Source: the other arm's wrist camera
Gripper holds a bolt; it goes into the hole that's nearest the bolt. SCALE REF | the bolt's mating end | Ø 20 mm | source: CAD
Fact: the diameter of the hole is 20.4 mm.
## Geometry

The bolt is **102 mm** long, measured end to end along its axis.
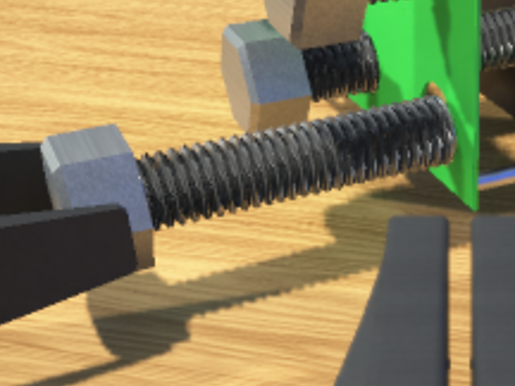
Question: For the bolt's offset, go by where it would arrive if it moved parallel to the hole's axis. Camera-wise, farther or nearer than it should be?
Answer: Nearer

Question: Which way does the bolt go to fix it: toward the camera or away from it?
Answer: Away from the camera, 7 mm.

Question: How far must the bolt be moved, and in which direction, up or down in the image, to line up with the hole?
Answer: 3 mm up

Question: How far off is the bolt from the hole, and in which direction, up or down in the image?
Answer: 3 mm down

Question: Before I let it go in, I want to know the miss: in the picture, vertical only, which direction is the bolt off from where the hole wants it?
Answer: Down
